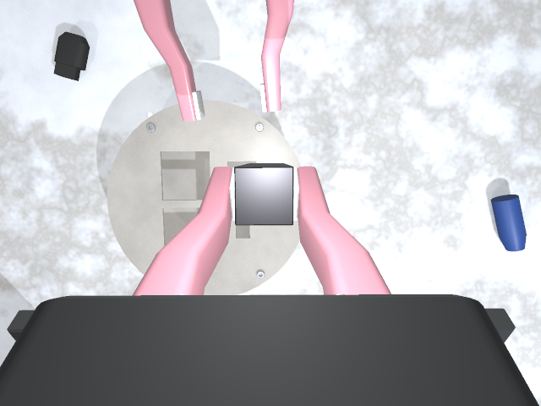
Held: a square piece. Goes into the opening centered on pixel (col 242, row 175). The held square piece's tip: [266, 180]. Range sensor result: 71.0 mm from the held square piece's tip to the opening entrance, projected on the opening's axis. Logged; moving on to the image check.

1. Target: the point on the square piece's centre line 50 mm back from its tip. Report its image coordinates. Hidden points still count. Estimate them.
[265, 187]
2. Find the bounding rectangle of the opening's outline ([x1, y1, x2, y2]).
[227, 161, 256, 190]
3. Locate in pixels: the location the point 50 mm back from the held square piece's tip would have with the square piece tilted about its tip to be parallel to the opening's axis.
[265, 187]
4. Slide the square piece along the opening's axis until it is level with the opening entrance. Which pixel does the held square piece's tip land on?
[267, 175]
